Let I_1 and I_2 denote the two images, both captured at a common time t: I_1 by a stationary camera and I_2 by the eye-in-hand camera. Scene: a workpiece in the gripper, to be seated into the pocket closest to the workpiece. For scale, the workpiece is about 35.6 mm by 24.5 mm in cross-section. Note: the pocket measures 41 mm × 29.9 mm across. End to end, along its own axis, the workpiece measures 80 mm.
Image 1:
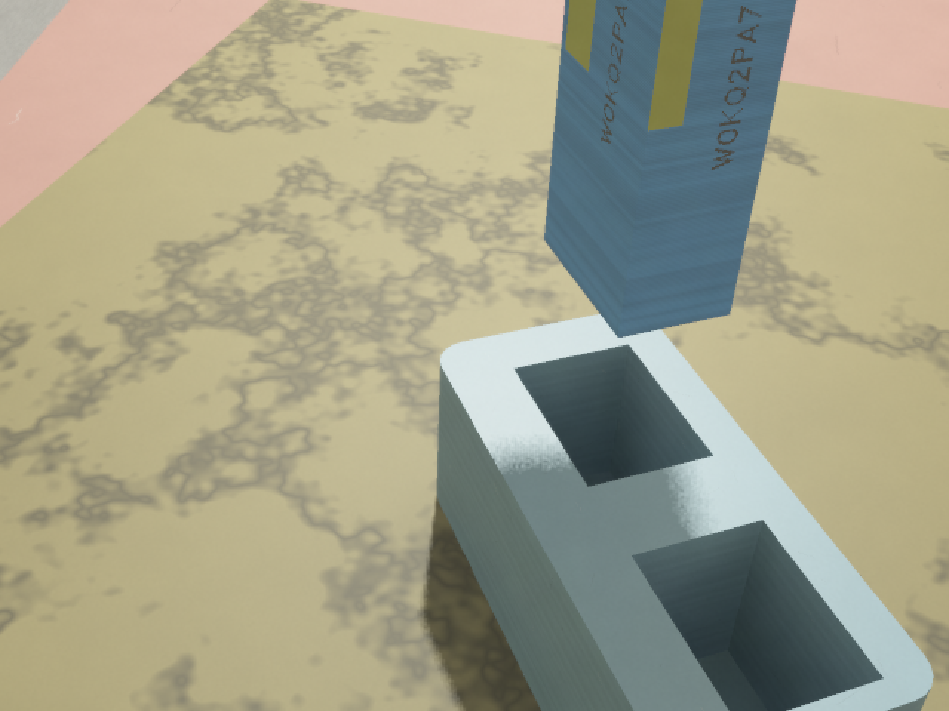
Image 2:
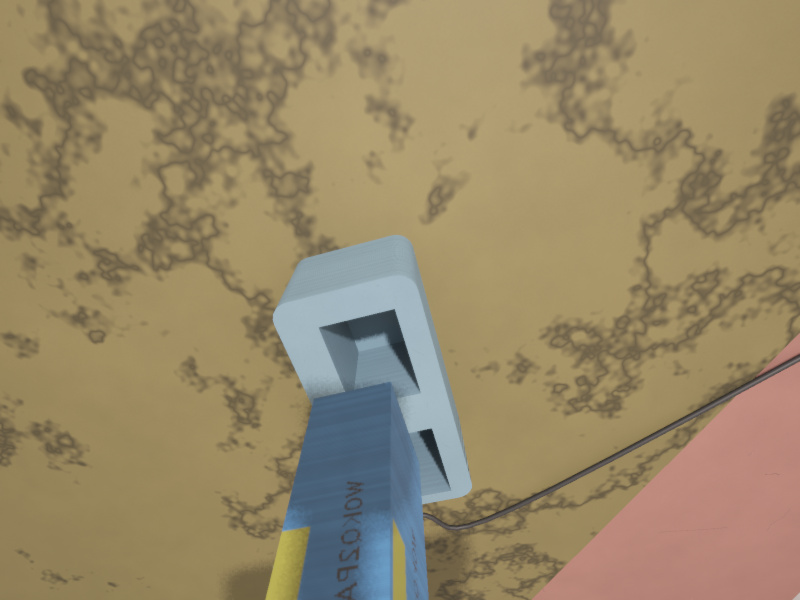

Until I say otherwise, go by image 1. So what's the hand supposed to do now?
It's lined up and straight, so guide it straight in.
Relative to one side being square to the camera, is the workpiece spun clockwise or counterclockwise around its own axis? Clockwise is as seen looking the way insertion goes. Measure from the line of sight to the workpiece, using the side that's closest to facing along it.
Counterclockwise
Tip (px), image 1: [633, 278]
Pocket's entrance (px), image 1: [609, 410]
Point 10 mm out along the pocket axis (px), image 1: [614, 376]
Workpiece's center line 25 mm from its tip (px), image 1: [648, 171]
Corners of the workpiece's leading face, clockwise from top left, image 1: [548, 244], [645, 226], [724, 315], [619, 338]
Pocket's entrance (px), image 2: [371, 361]
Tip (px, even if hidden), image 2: [369, 430]
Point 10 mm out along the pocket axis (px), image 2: [370, 377]
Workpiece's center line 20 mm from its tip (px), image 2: [365, 482]
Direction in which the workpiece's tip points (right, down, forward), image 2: [0.00, -0.47, 0.88]
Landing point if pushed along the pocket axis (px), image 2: [373, 363]
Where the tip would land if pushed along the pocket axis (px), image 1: [613, 413]
